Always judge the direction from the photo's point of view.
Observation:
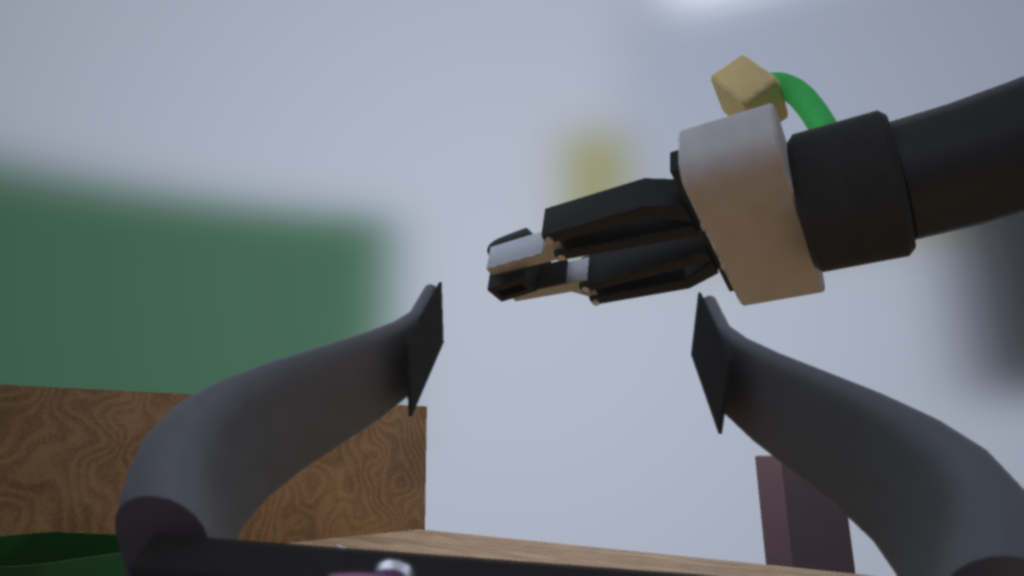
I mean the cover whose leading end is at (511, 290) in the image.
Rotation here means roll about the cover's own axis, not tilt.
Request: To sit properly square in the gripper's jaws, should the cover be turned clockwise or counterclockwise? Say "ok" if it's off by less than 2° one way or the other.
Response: Clockwise
